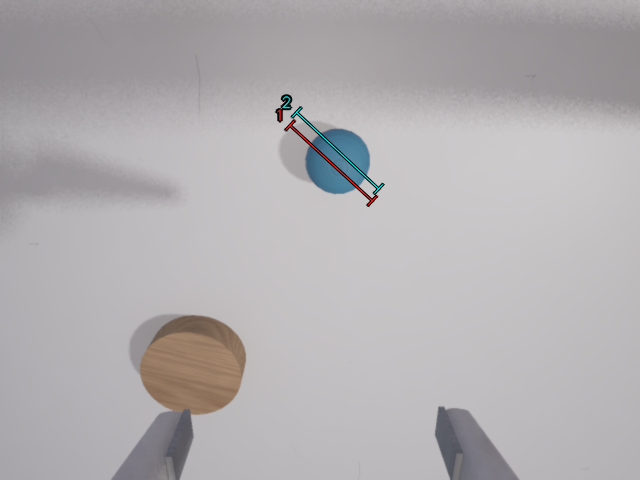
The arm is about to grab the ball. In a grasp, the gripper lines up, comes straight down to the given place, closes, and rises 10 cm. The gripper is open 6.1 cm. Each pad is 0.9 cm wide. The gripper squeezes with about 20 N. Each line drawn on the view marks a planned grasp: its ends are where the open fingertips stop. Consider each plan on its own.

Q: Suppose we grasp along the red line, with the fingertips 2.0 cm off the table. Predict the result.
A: It's held firmly, and lifts cleanly.

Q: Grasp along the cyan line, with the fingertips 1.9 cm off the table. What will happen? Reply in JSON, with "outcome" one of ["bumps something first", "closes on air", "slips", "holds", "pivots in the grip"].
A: {"outcome": "holds"}
